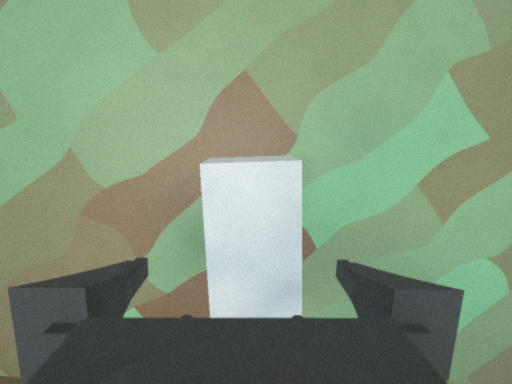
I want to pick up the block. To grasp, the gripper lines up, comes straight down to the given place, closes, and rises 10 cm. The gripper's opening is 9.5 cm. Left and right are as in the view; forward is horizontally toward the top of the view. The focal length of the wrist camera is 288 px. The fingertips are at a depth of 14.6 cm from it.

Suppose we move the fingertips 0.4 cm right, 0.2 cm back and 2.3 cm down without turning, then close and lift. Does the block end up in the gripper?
Yes

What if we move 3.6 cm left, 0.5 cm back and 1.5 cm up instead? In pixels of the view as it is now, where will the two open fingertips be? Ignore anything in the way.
[56, 292] and [268, 293]

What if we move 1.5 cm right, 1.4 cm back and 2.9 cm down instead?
[191, 267] and [344, 268]

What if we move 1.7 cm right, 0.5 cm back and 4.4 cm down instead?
[196, 244] and [340, 245]

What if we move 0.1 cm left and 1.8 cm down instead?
[158, 252] and [325, 254]

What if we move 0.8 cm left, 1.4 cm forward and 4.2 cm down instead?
[156, 217] and [305, 219]

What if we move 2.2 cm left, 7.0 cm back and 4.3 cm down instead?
[144, 334] and [281, 334]

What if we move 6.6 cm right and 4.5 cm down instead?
[271, 235] and [412, 236]
